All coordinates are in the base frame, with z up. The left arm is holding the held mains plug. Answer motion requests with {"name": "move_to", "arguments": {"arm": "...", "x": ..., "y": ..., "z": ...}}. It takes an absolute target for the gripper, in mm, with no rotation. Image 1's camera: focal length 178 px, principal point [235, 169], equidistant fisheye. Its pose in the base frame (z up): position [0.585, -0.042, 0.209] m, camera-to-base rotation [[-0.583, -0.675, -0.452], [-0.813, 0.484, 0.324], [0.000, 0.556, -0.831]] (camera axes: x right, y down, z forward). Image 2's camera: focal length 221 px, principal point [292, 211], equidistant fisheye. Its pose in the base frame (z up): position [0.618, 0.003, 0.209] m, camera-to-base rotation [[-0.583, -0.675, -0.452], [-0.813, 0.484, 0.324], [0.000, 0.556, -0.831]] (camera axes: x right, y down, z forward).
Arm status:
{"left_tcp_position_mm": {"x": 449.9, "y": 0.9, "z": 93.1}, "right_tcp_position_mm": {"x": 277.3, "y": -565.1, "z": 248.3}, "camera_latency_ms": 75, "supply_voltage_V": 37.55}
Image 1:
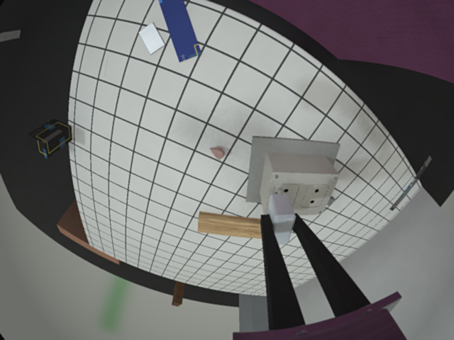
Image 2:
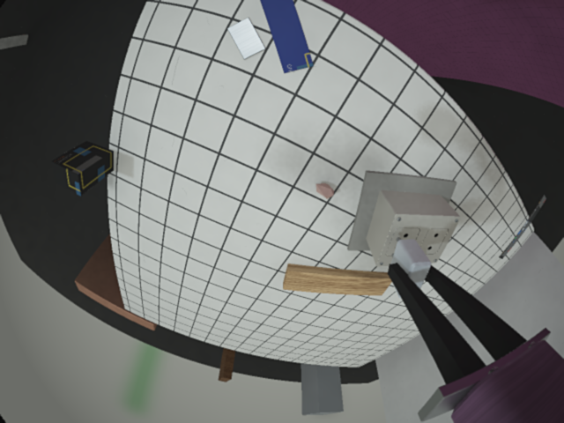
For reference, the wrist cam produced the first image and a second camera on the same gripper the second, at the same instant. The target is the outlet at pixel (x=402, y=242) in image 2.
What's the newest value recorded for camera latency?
75 ms
